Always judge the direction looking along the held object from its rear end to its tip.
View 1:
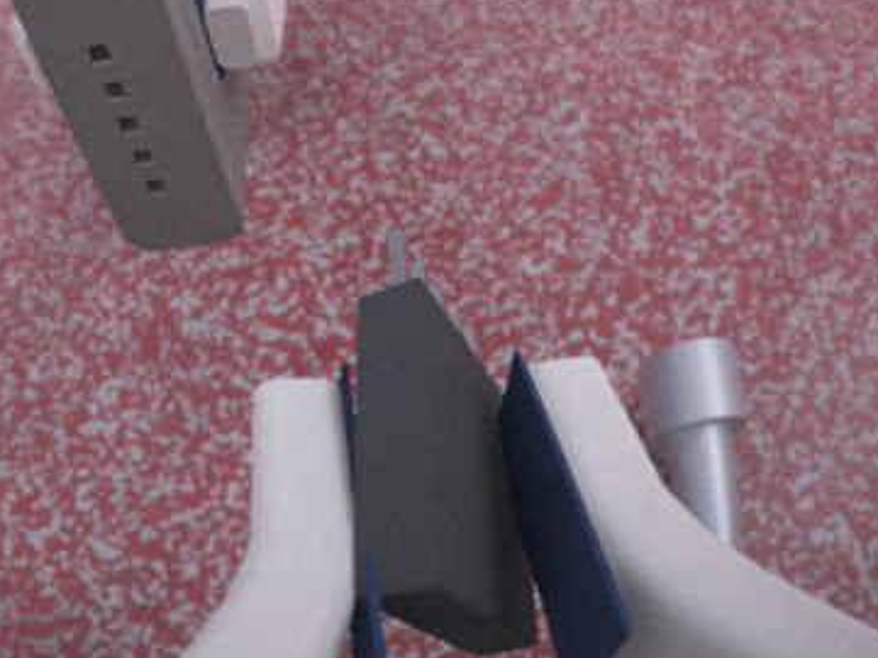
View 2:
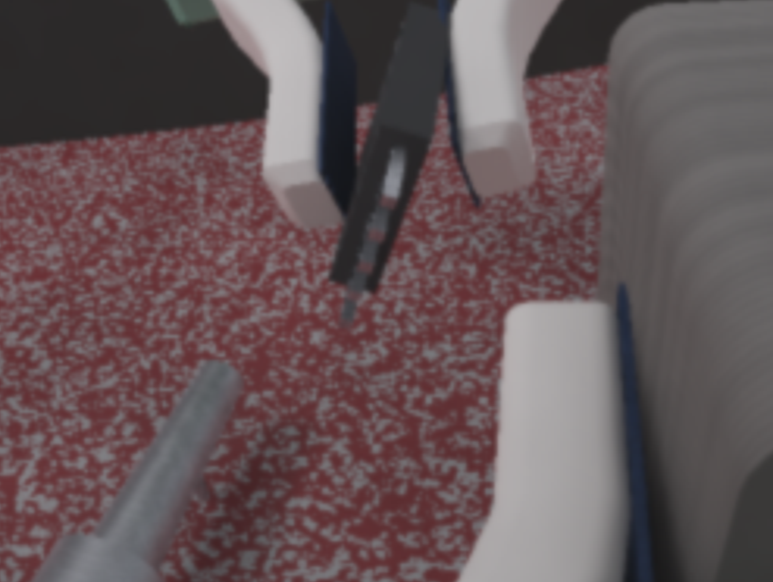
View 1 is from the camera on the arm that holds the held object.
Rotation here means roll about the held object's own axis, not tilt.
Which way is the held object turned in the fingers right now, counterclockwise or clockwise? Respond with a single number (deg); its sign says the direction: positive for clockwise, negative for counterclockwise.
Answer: -31
